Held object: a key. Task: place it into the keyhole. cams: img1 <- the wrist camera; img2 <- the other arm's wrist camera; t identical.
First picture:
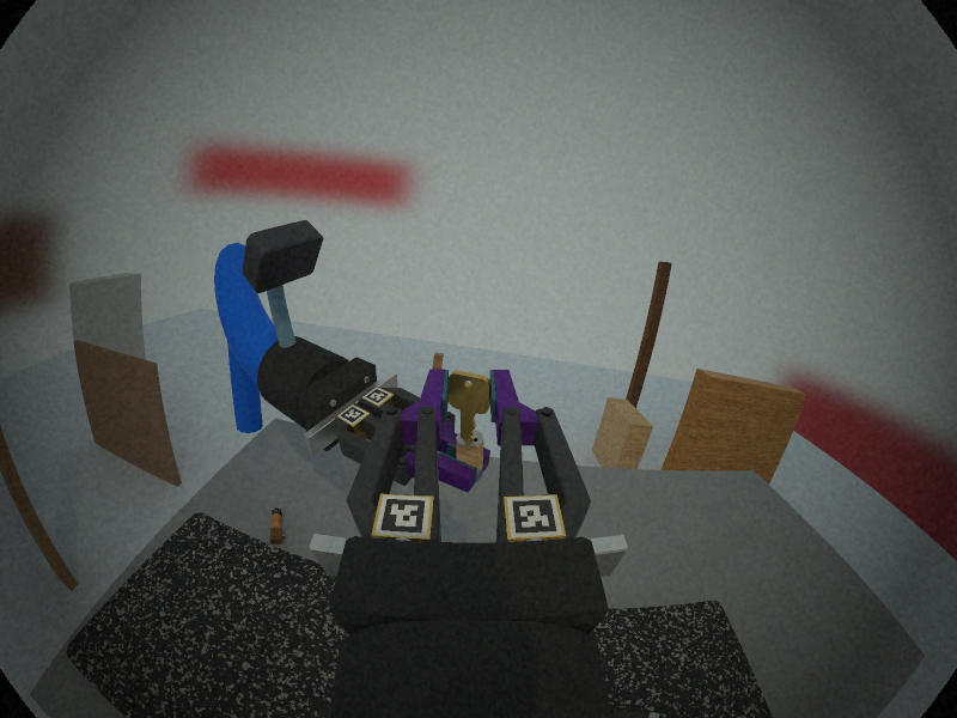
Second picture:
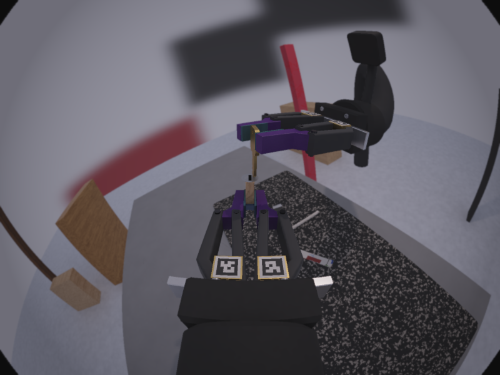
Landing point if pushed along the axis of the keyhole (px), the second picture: x=254, y=176
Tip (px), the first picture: x=468, y=441
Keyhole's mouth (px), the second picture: x=249, y=177
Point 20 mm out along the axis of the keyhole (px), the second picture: x=249, y=156
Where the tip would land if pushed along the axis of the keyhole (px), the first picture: x=468, y=442
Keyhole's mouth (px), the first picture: x=469, y=437
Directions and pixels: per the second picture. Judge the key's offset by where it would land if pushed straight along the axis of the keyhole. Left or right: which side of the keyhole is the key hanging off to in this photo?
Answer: right
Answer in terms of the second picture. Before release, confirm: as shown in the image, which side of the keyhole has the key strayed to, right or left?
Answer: Right
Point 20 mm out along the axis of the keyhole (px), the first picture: x=470, y=410
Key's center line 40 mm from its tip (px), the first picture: x=469, y=381
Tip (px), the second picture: x=254, y=176
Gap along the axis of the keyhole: 0.6 mm
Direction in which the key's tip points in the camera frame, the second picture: [0.00, 0.83, 0.55]
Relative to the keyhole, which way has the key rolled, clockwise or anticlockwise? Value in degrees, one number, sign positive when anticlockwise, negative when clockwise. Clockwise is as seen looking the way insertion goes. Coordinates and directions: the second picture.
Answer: 10
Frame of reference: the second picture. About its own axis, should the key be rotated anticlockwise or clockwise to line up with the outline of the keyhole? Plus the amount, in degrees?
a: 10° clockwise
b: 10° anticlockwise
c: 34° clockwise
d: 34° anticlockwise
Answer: a
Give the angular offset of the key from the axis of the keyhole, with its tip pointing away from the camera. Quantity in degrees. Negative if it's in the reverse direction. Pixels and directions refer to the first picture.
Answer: 0
